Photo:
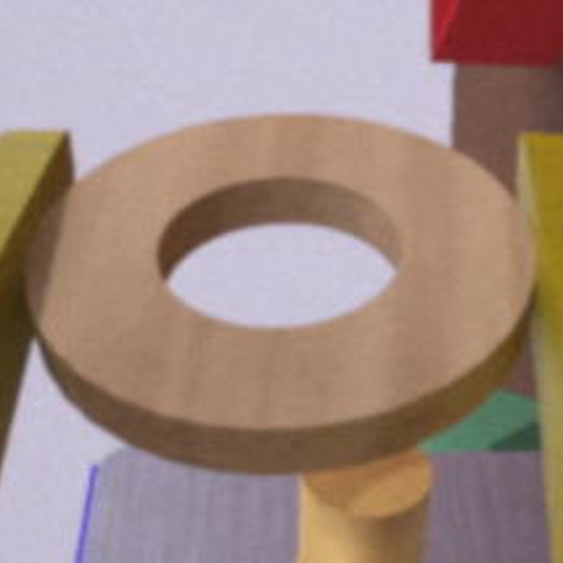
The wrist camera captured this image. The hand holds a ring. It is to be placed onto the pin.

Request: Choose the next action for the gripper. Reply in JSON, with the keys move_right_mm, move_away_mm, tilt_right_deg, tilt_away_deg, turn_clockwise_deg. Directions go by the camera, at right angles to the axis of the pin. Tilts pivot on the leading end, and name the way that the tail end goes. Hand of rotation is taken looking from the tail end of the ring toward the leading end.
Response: {"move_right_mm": 9.1, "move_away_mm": -0.7, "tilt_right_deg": 4, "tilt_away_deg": 4, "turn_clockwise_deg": 0}
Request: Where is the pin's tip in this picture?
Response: (366, 470)
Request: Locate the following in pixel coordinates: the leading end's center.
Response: (281, 294)
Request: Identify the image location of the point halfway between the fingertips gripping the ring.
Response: (292, 154)
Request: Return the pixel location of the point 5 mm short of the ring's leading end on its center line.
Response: (279, 252)
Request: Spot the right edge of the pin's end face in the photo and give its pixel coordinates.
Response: (432, 473)
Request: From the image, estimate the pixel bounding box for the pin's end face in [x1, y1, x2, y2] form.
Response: [301, 427, 432, 516]
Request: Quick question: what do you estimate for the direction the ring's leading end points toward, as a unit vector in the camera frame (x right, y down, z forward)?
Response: [-0.01, 0.85, 0.52]
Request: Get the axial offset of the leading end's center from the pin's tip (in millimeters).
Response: 21.2 mm
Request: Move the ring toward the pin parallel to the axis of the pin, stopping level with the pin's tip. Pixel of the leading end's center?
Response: (277, 461)
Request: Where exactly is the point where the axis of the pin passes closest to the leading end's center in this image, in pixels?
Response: (379, 304)
